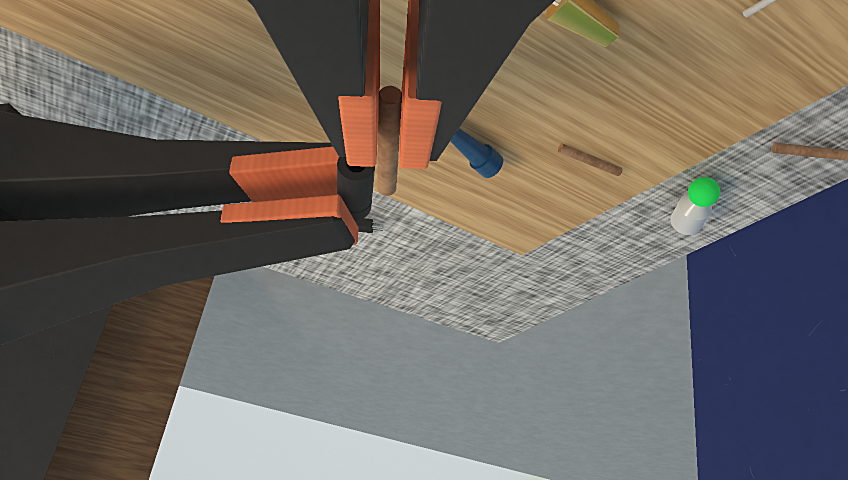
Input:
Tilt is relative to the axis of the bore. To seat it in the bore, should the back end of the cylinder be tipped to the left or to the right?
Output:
right
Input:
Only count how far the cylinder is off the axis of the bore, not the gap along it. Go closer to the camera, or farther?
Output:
Farther.
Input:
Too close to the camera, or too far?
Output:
Too close.
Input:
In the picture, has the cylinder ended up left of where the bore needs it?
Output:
No
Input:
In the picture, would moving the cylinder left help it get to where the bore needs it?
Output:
Yes
